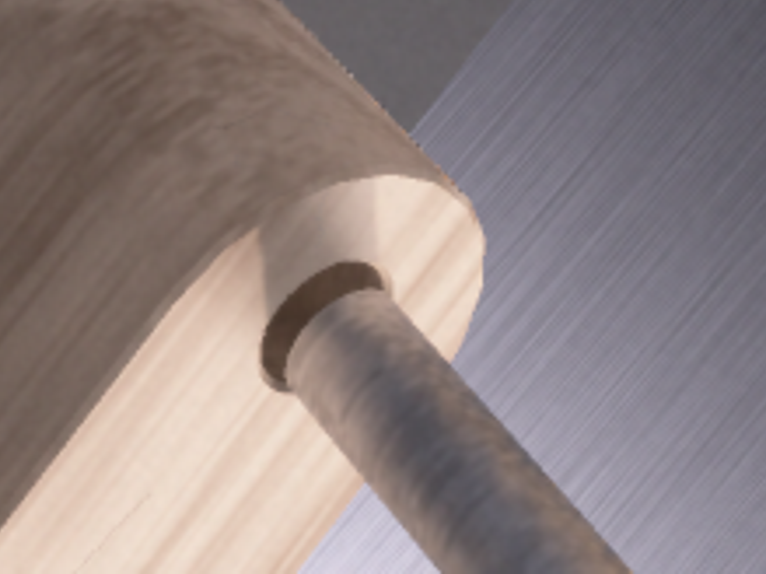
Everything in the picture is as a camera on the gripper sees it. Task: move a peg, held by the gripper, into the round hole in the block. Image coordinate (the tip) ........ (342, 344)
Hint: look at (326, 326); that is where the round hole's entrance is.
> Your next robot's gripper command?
It's lined up and straight, so slide it straight in.
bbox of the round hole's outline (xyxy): [264, 265, 387, 386]
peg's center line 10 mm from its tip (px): (450, 472)
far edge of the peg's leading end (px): (366, 373)
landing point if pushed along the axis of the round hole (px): (326, 325)
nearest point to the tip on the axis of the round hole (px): (342, 344)
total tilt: 0.2 deg
